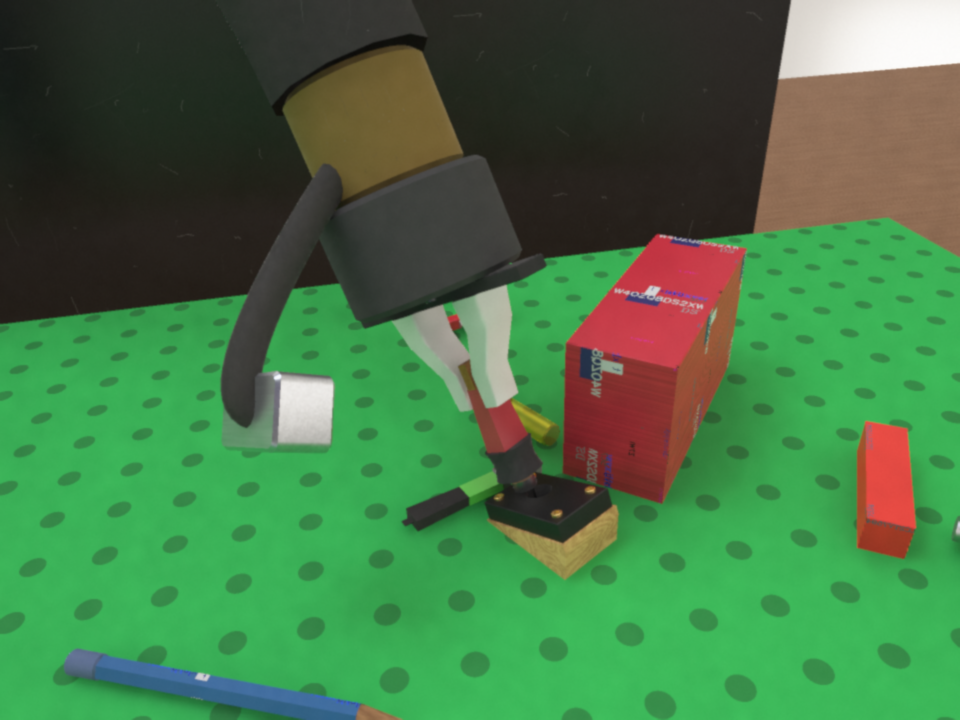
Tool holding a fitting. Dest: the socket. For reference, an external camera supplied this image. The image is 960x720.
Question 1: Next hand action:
Tilt the fitting's tail end 6° right and 5° towards the camera, pivoting on its tip. Roll it 8° clockwise, as seen from its tail end. Move the fitting 5 mm right and 5 mm towards the camera. Then push it straight in.
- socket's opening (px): (538, 490)
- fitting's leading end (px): (526, 487)
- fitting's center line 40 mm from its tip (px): (494, 411)
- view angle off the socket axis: 65°
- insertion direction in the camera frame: [0.29, 0.92, 0.25]
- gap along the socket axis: 1 mm
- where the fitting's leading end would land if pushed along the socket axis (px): (527, 489)
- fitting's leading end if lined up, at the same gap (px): (538, 488)
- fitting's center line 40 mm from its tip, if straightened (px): (502, 410)
